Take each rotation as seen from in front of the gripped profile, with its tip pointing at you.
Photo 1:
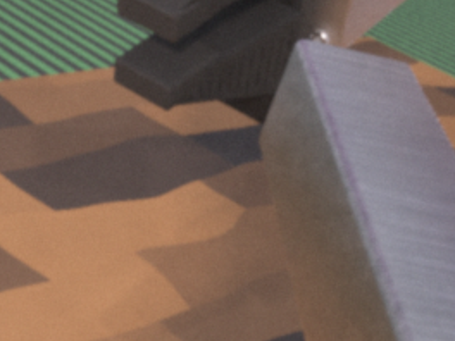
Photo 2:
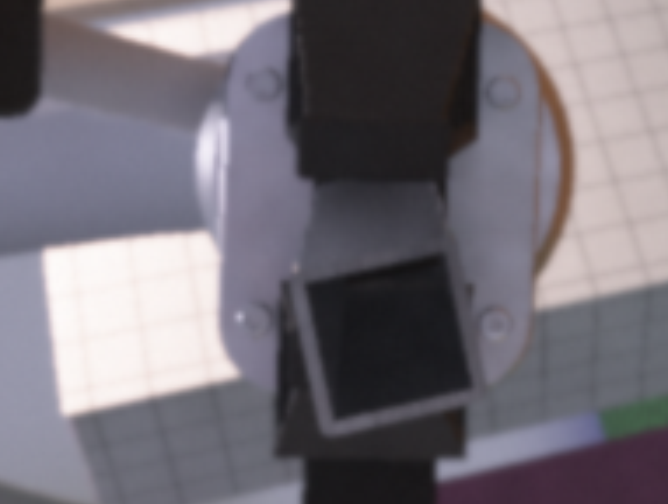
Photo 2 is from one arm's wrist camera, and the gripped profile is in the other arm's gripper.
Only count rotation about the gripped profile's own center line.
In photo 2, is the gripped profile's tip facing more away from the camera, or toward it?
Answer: Toward

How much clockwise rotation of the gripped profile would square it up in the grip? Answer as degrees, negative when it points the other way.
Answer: 14
